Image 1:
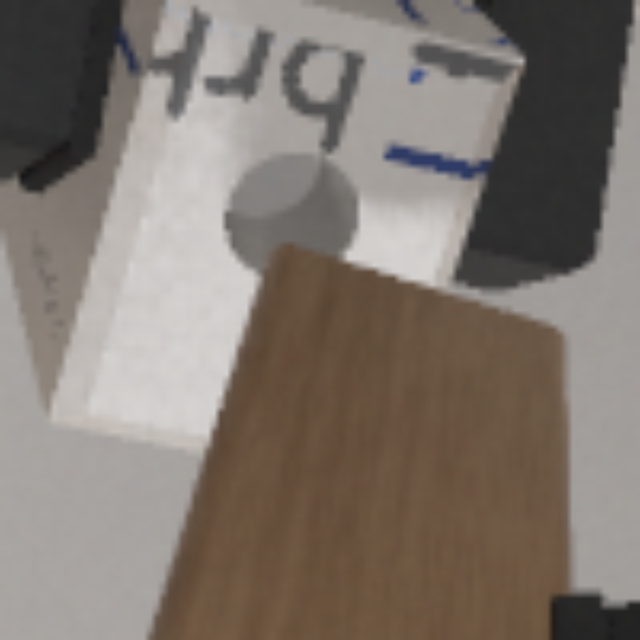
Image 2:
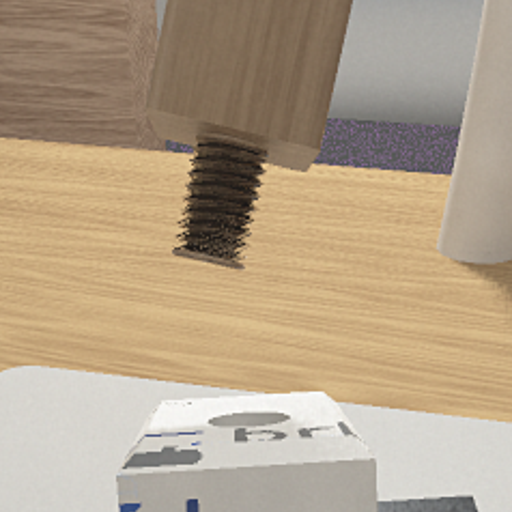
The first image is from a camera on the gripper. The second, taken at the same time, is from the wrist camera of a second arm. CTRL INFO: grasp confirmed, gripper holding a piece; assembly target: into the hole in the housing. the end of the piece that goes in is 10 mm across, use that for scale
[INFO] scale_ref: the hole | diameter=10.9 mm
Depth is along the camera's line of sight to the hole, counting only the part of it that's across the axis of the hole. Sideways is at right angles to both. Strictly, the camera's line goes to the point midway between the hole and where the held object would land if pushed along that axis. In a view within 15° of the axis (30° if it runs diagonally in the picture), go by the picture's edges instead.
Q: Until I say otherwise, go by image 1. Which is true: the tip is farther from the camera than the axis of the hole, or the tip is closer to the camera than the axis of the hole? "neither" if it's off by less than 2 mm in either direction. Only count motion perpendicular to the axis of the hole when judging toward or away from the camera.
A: farther
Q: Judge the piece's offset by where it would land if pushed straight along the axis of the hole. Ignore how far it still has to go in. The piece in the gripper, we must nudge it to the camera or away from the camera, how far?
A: To the camera, 4.1 mm.
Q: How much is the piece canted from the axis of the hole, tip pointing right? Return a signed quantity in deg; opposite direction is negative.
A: 12
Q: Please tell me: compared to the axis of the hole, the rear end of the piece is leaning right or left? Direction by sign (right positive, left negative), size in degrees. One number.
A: -12
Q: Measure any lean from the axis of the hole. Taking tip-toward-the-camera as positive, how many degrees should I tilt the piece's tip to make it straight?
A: 10 degrees
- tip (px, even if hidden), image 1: (388, 346)
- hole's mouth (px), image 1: (292, 217)
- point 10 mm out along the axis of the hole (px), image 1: (316, 261)
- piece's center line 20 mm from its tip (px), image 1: (372, 449)
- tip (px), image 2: (207, 262)
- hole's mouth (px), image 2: (248, 419)
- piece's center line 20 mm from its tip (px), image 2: (240, 106)
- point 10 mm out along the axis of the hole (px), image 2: (244, 343)
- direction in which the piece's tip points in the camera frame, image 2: [-0.22, 0.97, 0.12]
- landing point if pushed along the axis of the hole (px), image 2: (218, 418)
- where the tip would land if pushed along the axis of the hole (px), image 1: (333, 249)
